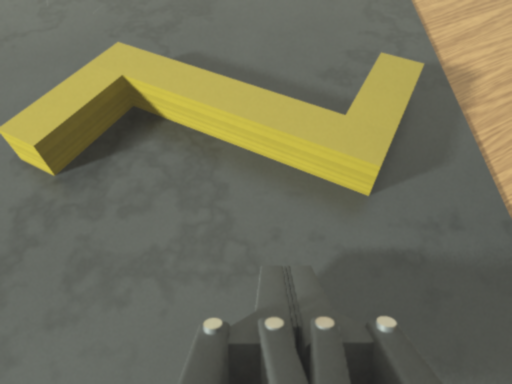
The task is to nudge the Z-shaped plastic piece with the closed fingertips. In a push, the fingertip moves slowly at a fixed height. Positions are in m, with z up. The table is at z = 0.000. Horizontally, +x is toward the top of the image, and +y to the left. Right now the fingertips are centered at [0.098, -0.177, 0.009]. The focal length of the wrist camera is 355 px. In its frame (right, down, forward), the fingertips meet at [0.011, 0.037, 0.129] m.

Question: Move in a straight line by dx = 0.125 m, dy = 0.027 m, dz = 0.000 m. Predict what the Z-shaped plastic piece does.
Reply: It slides, and turns counterclockwise by about 25° (seen from above).
